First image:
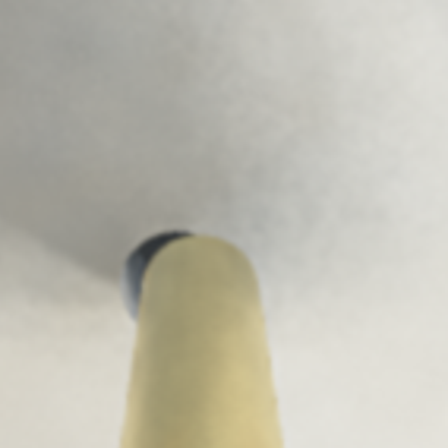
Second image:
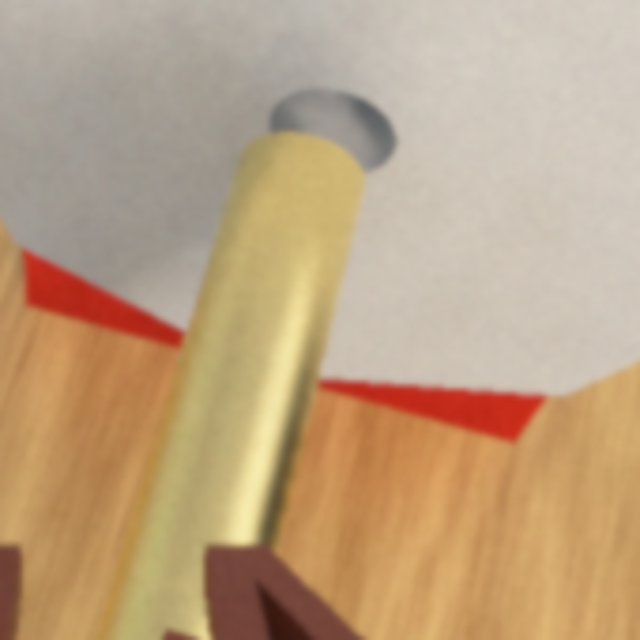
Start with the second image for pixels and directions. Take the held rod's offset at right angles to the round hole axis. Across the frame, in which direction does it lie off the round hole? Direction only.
left

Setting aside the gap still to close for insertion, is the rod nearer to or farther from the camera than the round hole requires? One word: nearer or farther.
nearer

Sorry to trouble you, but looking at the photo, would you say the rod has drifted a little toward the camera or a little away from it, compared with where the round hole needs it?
toward

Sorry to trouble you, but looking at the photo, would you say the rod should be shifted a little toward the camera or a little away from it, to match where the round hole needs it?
away
